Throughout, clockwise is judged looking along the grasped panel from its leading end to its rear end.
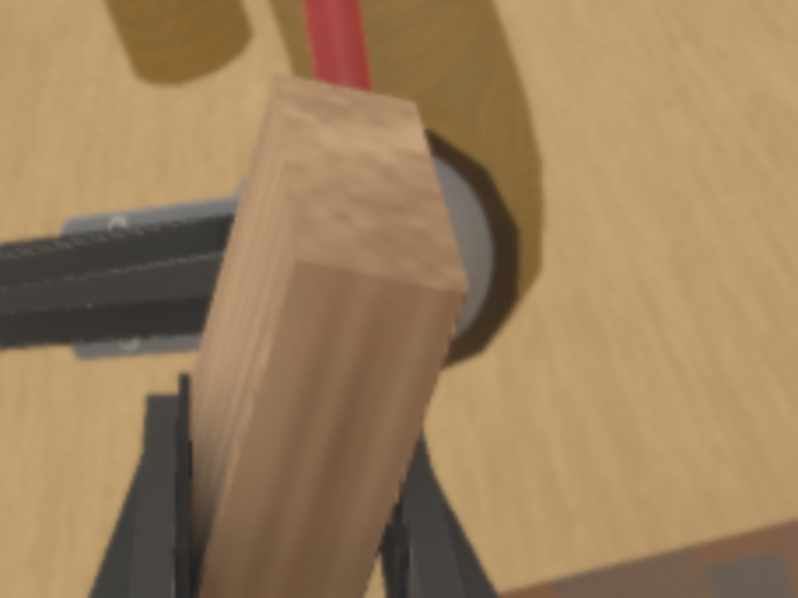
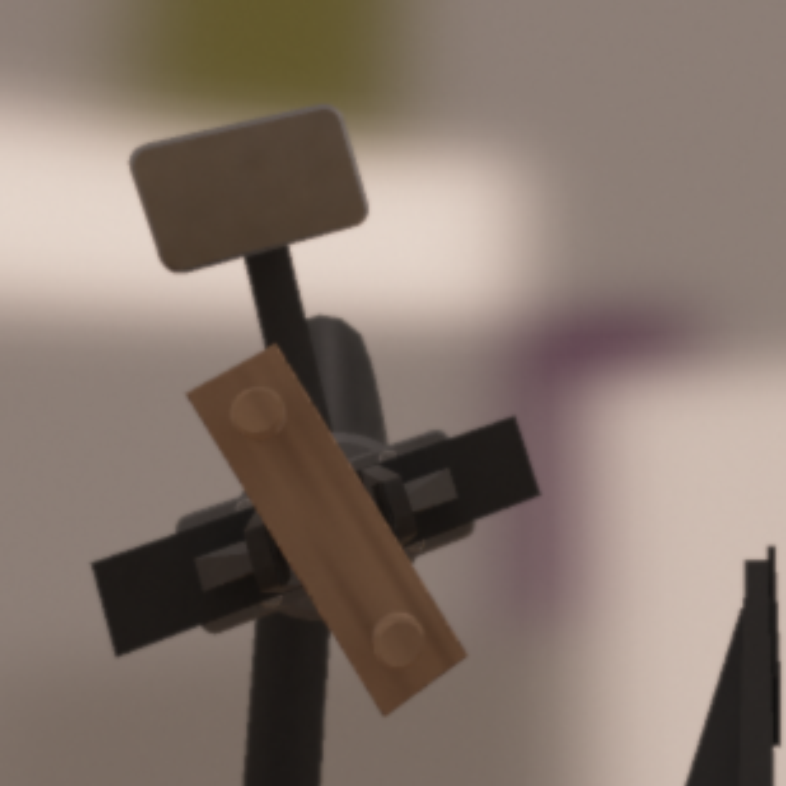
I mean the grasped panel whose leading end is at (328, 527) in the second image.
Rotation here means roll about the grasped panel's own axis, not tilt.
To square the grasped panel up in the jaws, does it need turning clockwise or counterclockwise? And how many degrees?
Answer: clockwise, 14°
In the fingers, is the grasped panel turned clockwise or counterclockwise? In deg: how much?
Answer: counterclockwise, 14°
